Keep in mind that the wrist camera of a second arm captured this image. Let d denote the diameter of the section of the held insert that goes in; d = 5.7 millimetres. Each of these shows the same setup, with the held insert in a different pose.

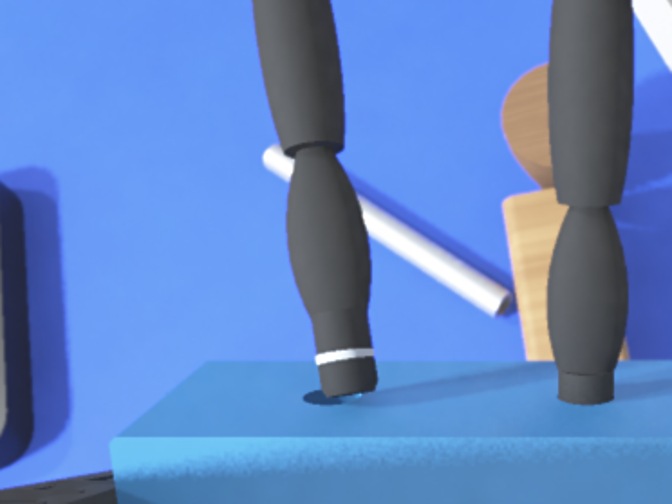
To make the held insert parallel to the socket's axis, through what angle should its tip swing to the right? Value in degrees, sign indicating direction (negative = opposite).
-5
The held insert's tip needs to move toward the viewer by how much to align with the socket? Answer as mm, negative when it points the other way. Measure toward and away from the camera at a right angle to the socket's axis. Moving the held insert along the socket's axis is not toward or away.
-2.8

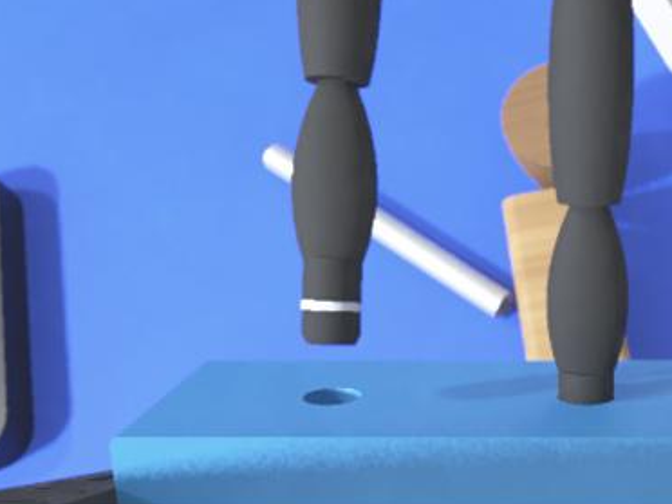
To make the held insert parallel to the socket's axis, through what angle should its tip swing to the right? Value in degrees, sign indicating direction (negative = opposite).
5
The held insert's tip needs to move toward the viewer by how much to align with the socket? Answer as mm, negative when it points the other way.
-3.7

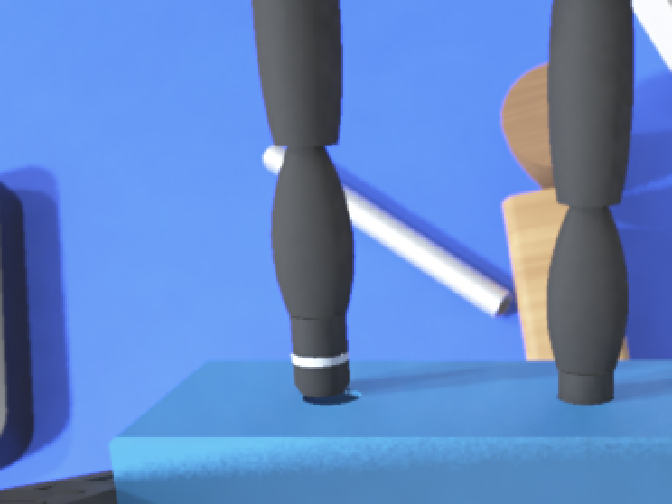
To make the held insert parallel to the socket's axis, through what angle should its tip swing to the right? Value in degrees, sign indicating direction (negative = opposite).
0
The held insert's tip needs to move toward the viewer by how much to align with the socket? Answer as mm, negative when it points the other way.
1.8

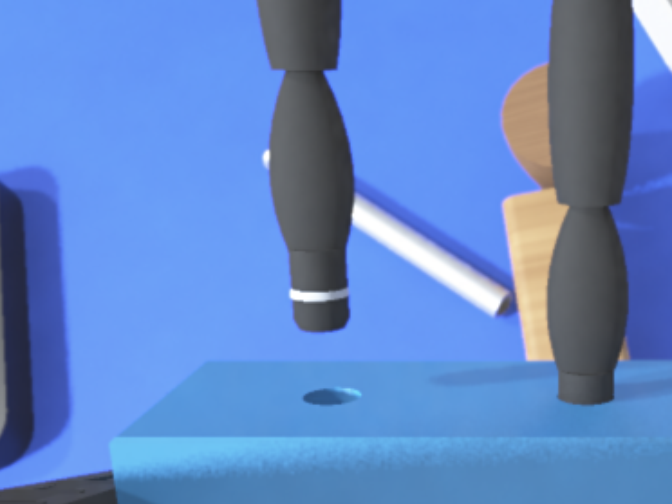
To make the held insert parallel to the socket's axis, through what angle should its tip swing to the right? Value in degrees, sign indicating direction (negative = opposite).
0
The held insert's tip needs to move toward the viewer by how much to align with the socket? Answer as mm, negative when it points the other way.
1.5

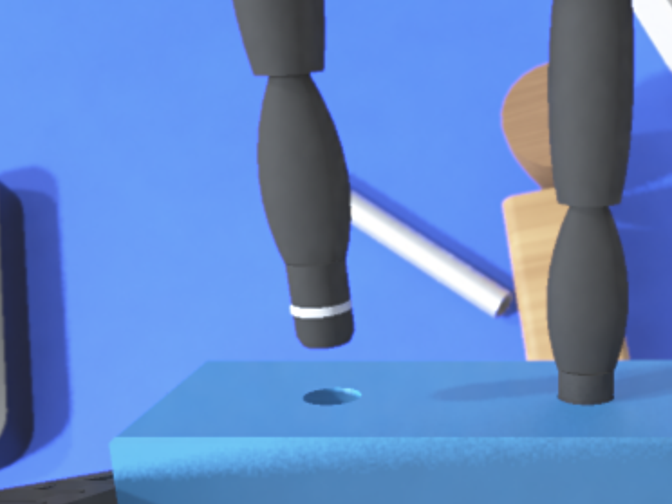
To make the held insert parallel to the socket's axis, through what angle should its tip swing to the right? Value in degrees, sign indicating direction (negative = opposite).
-4
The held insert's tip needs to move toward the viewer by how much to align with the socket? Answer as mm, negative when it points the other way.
-3.6

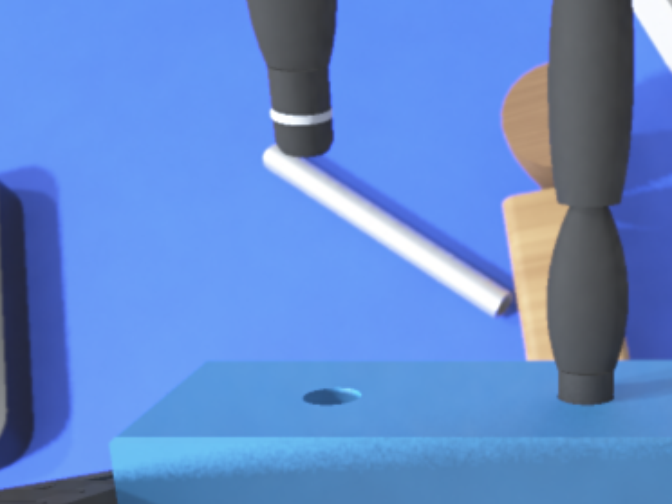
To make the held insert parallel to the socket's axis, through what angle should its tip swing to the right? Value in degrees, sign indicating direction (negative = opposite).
-1
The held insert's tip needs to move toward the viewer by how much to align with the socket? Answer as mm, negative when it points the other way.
3.7

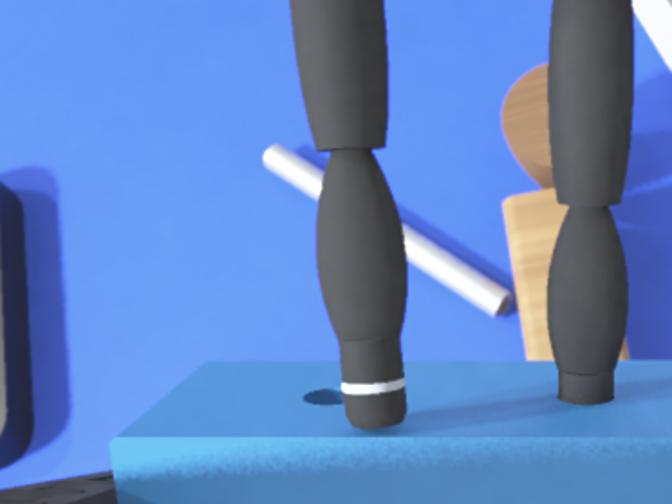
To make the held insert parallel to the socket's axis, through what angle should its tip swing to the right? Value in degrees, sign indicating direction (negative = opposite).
-2
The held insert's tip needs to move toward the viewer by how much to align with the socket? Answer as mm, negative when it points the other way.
-10.7
